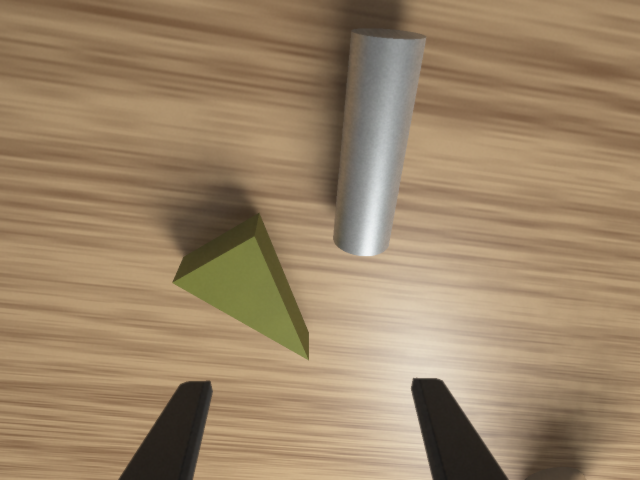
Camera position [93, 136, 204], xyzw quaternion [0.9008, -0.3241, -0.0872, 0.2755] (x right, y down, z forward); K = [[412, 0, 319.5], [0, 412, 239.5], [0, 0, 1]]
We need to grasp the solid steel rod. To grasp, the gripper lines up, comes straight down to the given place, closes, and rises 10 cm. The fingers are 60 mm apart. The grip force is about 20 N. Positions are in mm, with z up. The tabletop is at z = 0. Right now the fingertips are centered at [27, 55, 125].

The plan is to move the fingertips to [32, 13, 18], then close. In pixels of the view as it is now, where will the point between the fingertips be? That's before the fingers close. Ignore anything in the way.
[365, 255]

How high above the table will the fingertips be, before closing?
18 mm

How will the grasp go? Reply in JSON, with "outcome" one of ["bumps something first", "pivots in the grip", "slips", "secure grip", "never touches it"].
{"outcome": "never touches it"}

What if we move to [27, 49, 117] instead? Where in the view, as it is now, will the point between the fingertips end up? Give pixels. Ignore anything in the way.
[323, 372]

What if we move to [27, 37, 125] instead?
[348, 411]

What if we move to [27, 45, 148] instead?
[336, 475]

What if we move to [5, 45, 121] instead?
[281, 416]

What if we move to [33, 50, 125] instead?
[340, 383]

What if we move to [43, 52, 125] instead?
[362, 366]
